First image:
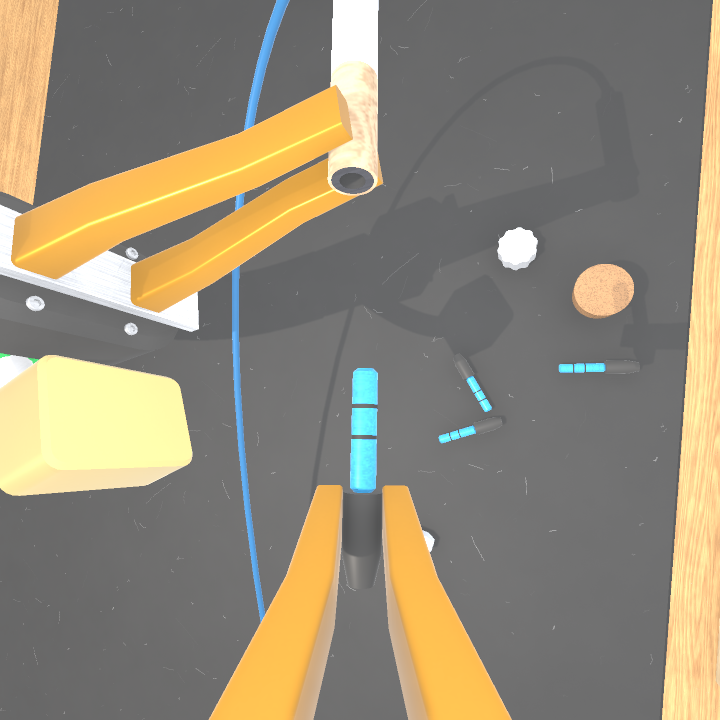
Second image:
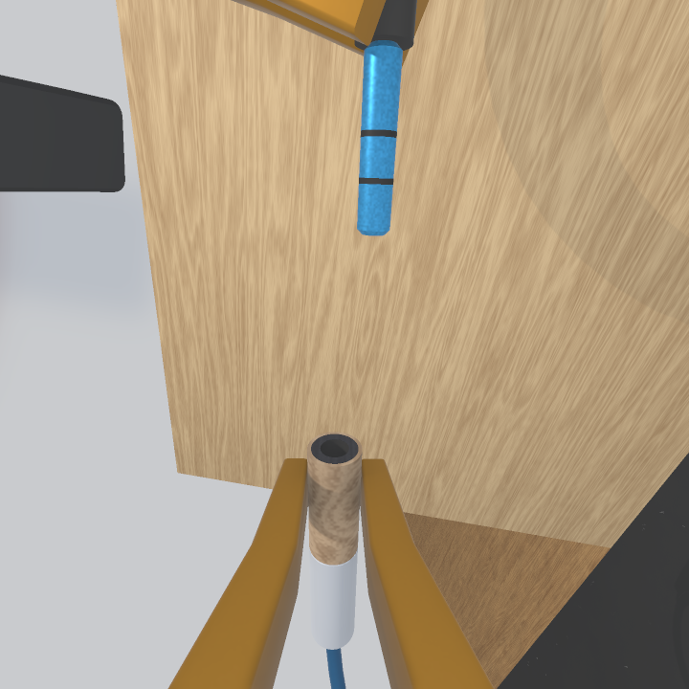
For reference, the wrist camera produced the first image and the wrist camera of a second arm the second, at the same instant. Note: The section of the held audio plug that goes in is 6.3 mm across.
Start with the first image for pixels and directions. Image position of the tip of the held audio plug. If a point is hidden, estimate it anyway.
[365, 369]

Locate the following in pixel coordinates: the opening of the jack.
[352, 181]

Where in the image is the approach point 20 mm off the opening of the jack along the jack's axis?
[351, 251]

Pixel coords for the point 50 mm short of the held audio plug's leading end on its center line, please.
[360, 581]

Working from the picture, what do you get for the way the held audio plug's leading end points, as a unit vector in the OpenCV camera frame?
[0.02, -0.98, 0.18]

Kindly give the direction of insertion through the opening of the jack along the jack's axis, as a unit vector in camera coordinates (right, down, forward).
[0.01, -0.98, 0.20]

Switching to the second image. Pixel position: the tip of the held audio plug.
[373, 234]

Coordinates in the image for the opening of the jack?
[334, 448]

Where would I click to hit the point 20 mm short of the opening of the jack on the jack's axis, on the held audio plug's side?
[335, 373]

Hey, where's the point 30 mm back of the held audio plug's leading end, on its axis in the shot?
[383, 44]

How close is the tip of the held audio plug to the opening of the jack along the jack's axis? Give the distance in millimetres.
49.4 mm

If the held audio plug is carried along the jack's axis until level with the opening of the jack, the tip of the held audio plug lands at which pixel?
[363, 445]

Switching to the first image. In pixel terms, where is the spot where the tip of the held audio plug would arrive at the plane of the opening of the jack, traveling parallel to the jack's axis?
[367, 194]

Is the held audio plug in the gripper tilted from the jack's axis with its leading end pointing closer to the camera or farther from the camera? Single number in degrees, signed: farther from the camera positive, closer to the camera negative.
-1

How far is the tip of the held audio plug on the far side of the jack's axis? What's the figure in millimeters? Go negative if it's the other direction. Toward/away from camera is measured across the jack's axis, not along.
5.7

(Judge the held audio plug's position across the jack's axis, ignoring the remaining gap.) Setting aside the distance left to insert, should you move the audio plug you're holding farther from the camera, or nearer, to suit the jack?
Nearer

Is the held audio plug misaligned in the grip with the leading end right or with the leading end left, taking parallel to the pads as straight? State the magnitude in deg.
right, 1°

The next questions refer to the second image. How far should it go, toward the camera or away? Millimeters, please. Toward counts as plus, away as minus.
+1.4 mm
